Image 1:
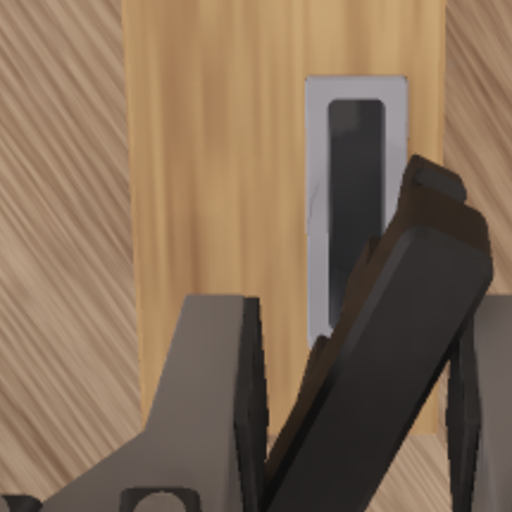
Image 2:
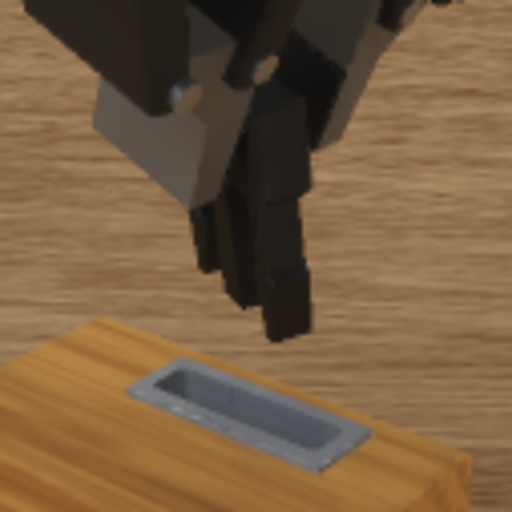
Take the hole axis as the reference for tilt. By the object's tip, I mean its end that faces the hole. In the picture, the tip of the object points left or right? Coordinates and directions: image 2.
right
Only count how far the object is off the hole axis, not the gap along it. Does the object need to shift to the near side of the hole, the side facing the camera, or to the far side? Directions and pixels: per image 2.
near
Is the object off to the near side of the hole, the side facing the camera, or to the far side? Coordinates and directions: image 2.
far
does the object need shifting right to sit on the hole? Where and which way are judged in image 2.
no
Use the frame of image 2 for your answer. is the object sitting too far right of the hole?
yes
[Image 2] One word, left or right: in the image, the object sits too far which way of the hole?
right
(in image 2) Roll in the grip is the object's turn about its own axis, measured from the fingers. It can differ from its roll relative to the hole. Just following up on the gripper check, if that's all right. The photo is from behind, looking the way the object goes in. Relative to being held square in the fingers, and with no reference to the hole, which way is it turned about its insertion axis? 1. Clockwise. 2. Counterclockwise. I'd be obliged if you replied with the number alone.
1
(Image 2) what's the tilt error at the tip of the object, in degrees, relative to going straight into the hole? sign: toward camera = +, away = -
-2°
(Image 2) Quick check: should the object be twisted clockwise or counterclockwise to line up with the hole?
counterclockwise
